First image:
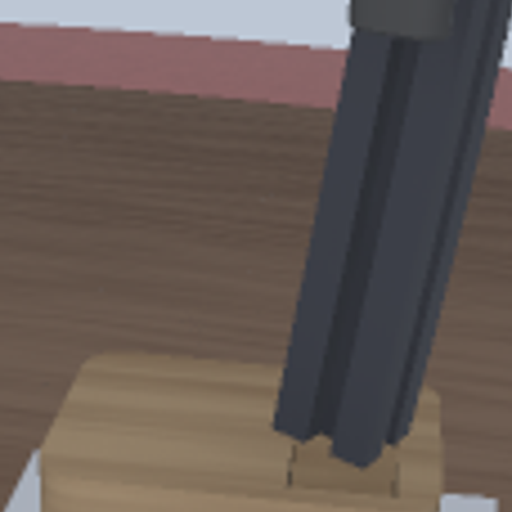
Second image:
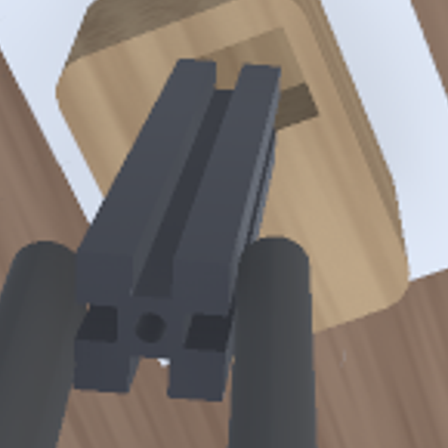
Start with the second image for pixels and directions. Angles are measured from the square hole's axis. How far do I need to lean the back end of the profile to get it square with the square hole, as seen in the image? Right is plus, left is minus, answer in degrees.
4°
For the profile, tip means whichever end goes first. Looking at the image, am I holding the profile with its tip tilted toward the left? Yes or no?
No
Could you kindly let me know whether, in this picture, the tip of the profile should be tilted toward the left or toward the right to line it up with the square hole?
The tip should be tilted toward the left.
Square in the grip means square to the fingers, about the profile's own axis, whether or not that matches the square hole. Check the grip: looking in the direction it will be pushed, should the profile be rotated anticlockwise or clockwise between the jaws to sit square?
It should be rotated anticlockwise between the jaws.
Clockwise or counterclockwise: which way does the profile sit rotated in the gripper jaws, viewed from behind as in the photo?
Clockwise
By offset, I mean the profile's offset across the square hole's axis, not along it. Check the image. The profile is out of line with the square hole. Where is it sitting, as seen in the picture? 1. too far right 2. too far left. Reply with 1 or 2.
2
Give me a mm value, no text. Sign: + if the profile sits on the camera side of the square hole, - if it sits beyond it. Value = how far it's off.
-3.7
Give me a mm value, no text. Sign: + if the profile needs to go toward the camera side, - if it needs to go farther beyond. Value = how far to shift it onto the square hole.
3.7
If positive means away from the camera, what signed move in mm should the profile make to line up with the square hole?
-3.7 mm
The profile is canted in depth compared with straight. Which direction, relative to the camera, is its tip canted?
Away from the camera
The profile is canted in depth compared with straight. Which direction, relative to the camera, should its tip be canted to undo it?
Toward the camera
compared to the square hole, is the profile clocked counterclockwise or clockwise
clockwise
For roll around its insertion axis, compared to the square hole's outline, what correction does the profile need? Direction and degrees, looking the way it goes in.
Counterclockwise 25°
